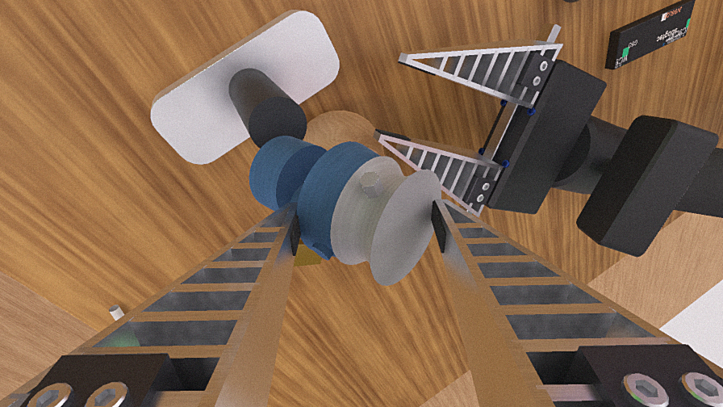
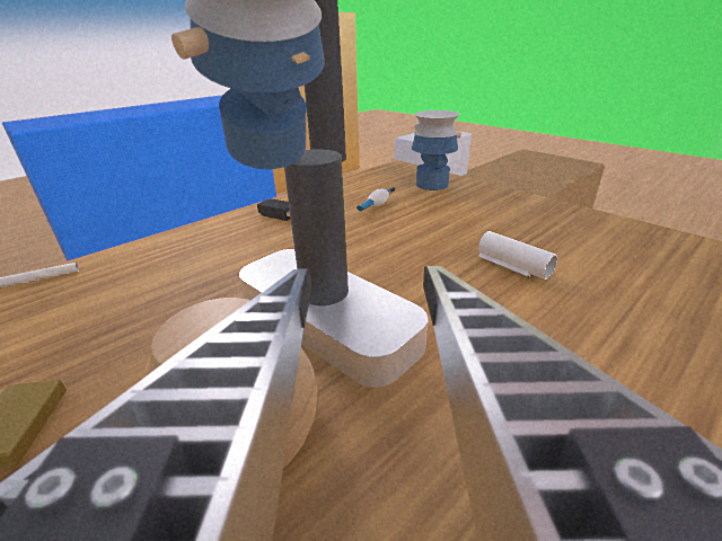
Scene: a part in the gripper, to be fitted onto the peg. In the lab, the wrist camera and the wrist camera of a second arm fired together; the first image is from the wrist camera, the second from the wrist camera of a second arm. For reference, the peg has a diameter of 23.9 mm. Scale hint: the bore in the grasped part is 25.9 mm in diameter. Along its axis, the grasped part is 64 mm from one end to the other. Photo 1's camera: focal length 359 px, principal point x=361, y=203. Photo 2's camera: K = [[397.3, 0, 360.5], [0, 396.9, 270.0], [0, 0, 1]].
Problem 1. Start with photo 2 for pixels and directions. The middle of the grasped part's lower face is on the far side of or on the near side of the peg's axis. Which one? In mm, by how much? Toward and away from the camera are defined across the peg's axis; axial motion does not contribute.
Near side, 0.2 mm
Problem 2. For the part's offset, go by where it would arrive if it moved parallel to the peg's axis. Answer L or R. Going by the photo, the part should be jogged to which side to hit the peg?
R
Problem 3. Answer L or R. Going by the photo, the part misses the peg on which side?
L
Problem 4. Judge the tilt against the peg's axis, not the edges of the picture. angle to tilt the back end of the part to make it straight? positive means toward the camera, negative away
-25.1°
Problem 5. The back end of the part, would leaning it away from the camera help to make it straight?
Yes
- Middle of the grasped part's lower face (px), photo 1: x=280, y=172
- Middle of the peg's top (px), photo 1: x=278, y=126
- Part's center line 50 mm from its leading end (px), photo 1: x=374, y=213
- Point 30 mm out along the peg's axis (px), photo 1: x=298, y=152
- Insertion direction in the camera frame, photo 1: [-0.41, -0.46, 0.79]
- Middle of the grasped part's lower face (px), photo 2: x=266, y=143
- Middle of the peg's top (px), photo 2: x=312, y=156
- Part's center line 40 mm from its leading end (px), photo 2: x=257, y=37
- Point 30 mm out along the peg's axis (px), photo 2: x=305, y=75
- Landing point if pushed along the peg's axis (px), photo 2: x=269, y=160
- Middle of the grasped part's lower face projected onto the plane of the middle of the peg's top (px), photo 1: x=277, y=166
